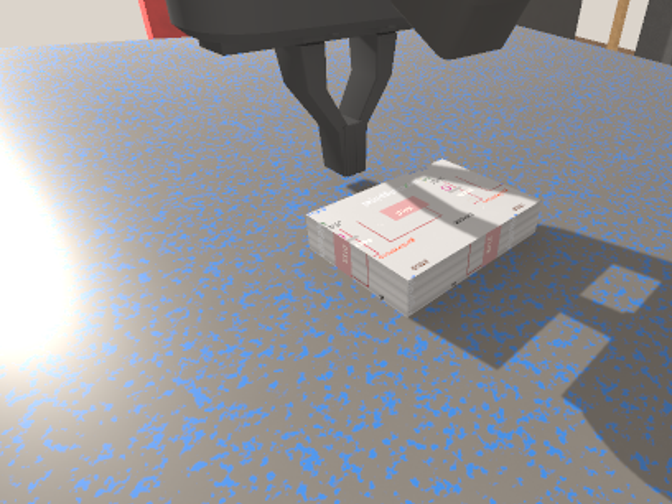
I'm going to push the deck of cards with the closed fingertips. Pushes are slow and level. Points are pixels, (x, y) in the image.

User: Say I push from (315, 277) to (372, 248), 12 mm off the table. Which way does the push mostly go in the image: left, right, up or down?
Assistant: right

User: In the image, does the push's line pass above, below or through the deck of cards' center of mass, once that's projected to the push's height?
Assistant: Through it

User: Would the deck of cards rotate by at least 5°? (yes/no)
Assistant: no
